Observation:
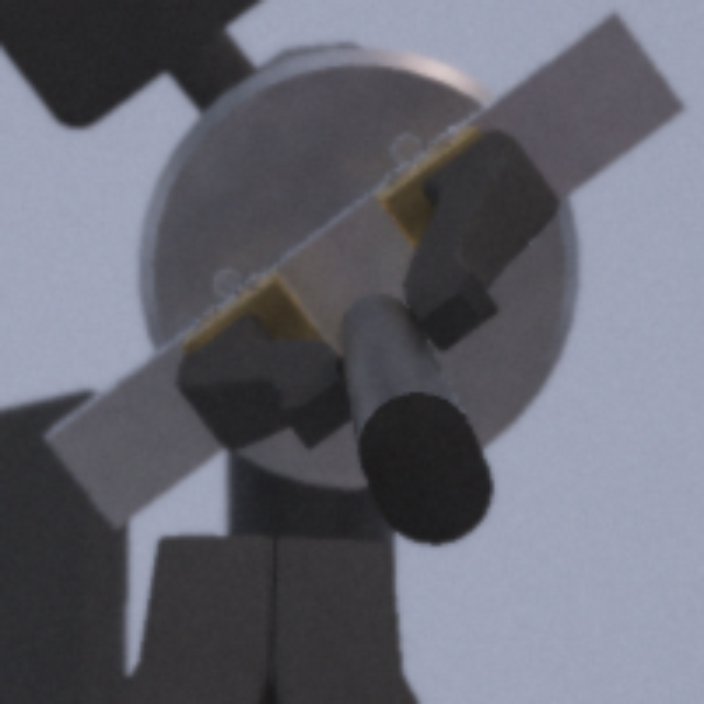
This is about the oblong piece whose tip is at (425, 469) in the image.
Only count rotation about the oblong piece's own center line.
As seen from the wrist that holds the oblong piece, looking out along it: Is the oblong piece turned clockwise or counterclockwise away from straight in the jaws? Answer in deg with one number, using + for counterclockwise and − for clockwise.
13

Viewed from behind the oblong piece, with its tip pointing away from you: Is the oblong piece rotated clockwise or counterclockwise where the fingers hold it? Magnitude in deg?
counterclockwise, 13°

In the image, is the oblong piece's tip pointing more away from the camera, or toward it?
toward

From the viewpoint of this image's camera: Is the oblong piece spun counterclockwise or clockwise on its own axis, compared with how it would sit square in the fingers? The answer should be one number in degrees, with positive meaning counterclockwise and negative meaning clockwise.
-13

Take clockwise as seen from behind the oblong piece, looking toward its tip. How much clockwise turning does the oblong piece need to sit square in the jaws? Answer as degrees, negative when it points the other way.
13
